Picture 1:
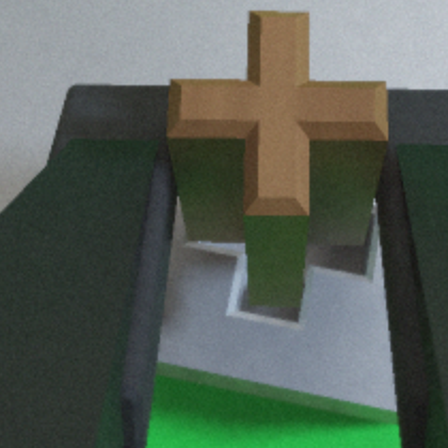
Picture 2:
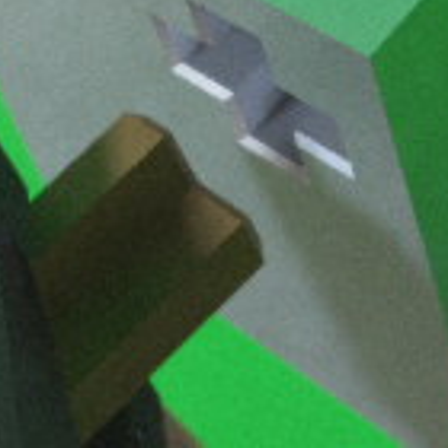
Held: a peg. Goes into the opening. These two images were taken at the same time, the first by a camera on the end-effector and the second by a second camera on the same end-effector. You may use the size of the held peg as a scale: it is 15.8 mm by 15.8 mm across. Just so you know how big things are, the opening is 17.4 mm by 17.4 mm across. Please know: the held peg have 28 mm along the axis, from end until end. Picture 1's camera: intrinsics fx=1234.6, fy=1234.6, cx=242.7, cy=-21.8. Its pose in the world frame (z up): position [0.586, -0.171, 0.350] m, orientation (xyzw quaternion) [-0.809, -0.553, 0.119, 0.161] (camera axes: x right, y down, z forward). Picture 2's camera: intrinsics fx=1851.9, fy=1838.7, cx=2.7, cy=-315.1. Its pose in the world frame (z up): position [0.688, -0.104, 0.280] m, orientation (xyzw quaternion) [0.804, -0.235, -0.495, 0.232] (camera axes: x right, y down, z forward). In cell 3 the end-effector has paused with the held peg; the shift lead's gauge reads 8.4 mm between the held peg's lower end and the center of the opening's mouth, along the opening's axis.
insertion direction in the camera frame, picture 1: [0.02, 0.39, 0.92]
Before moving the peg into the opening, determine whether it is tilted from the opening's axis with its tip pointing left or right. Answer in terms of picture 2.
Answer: right
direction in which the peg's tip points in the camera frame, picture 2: [0.74, -0.59, 0.33]
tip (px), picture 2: (194, 185)
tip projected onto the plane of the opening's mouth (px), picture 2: (265, 106)
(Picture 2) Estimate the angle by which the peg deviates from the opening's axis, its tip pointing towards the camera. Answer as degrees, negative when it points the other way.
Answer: 4
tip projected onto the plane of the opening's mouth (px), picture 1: (275, 240)
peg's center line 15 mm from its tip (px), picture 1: (276, 166)
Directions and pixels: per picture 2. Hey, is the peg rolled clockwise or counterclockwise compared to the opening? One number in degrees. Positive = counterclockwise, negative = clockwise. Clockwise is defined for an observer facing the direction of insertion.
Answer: 10
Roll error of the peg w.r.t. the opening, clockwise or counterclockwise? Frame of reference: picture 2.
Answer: counterclockwise
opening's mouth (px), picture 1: (283, 226)
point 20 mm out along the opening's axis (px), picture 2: (73, 284)
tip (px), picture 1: (276, 222)
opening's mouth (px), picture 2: (248, 93)
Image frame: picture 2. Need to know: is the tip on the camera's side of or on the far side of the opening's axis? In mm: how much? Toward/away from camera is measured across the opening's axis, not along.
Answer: 0.4 mm to the camera's side
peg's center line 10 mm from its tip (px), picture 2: (97, 278)
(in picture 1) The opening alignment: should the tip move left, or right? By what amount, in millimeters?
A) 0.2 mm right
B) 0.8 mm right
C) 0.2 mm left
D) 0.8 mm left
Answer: B
